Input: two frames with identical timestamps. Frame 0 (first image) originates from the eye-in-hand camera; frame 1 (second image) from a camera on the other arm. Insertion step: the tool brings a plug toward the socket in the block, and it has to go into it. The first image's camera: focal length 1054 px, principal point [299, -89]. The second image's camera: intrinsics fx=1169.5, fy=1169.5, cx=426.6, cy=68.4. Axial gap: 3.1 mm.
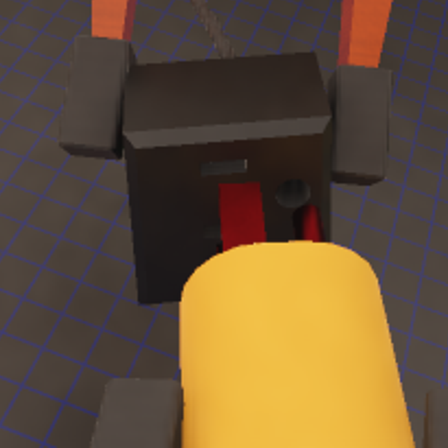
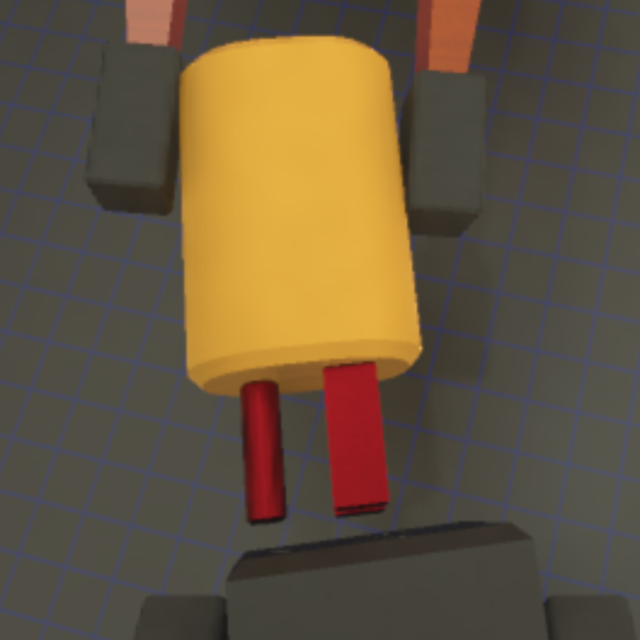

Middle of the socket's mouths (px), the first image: [256, 196]
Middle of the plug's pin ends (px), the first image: [269, 214]
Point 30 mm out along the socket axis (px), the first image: [276, 342]
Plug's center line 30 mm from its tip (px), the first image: [288, 376]
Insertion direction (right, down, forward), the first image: [-0.13, -0.41, 0.90]
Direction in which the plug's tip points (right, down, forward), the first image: [-0.11, -0.47, 0.87]
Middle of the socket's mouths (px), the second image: [335, 543]
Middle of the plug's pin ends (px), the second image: [317, 517]
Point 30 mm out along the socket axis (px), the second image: [311, 285]
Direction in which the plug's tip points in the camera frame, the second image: [0.12, 0.91, -0.40]
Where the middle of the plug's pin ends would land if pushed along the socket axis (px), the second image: [319, 545]
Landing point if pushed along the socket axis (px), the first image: [267, 201]

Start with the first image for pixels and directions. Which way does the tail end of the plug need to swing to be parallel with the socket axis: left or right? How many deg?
Right, 1°

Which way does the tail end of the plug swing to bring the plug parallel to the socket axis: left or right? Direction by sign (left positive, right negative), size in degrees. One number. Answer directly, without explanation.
-1

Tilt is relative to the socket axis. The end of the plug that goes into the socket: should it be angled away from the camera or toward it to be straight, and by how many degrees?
Away from the camera, 4°

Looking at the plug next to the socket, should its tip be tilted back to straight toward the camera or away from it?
Its tip should be tilted back away from the camera.

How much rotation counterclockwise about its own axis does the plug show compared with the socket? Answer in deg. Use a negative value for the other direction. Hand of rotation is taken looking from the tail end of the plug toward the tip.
-4

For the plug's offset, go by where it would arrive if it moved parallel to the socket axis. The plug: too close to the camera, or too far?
Too far

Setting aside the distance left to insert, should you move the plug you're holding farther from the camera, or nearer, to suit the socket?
Nearer

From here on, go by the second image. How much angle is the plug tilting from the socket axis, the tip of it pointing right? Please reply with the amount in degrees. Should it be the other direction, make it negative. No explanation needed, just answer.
-1

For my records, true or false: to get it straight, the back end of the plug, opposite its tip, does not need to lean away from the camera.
True

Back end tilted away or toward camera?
away
